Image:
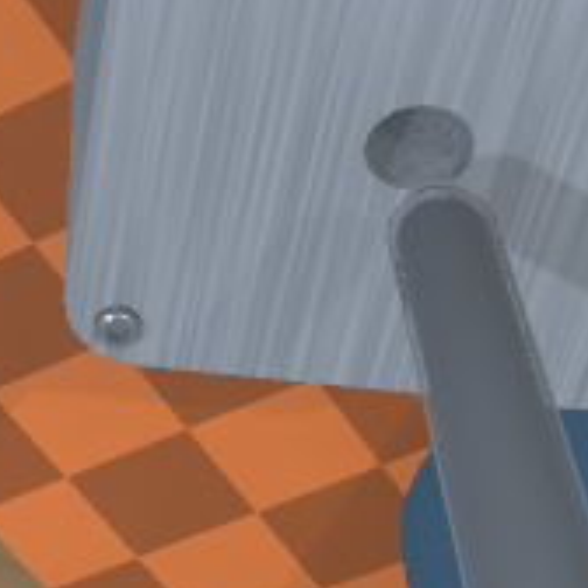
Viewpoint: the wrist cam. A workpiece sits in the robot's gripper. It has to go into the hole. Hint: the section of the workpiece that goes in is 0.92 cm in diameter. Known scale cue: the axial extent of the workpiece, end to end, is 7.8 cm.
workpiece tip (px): (440, 226)
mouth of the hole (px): (419, 148)
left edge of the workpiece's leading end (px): (391, 236)
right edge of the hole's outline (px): (473, 137)
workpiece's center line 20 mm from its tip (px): (483, 384)
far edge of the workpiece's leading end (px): (449, 265)
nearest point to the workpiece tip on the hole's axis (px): (439, 233)
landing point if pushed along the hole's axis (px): (419, 142)

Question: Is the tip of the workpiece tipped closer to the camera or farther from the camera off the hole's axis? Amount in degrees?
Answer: 7° farther

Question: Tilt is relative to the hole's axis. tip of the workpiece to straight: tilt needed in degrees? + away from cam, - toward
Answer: -7°
